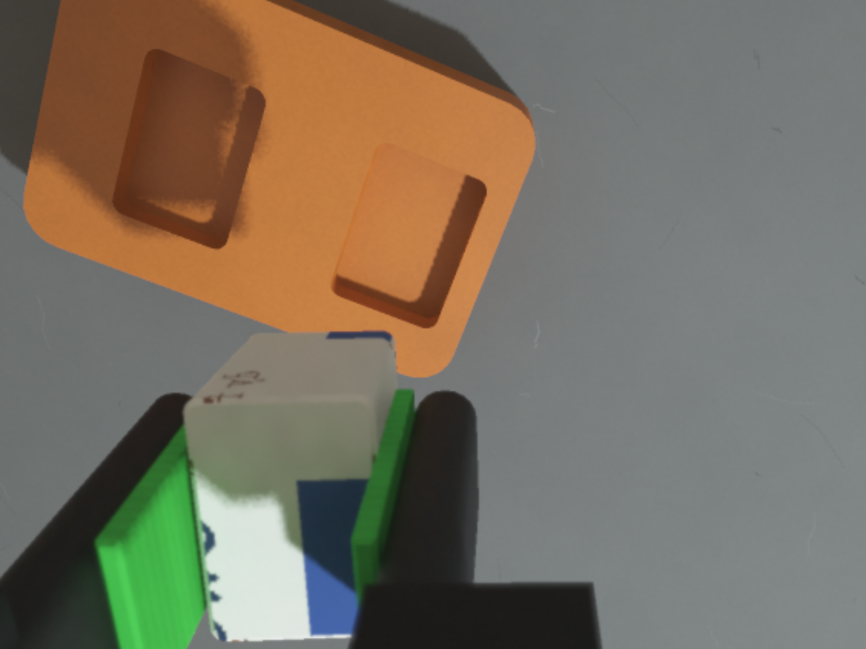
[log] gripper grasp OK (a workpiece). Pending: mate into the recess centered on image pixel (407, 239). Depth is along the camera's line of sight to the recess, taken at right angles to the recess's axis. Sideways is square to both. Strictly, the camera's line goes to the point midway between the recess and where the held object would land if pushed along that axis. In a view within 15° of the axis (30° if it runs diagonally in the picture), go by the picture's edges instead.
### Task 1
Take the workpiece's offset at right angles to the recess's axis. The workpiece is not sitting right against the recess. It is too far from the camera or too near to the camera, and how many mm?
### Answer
Too far from the camera, by 16.6 mm.
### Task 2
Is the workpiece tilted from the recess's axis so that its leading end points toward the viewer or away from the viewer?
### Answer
Away
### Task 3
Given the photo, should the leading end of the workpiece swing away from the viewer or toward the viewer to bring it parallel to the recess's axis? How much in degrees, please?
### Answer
7° toward
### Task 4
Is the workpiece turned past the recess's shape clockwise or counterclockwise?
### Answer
counterclockwise
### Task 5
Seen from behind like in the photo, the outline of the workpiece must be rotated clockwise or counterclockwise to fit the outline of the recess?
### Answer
clockwise
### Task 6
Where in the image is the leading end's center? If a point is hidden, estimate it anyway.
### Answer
[329, 431]
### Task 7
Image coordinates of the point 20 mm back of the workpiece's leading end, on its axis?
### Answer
[306, 483]
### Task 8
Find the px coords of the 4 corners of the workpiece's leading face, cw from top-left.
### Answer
[252, 336], [390, 333], [400, 519], [271, 523]
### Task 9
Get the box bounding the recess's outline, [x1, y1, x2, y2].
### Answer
[327, 138, 490, 332]
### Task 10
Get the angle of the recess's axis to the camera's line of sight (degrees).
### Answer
15
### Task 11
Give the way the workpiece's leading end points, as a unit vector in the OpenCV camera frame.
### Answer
[-0.05, -0.31, 0.95]
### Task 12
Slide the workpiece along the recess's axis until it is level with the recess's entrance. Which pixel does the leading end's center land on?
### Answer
[377, 316]
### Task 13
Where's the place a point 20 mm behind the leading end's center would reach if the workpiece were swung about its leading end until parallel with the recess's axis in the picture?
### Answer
[300, 499]
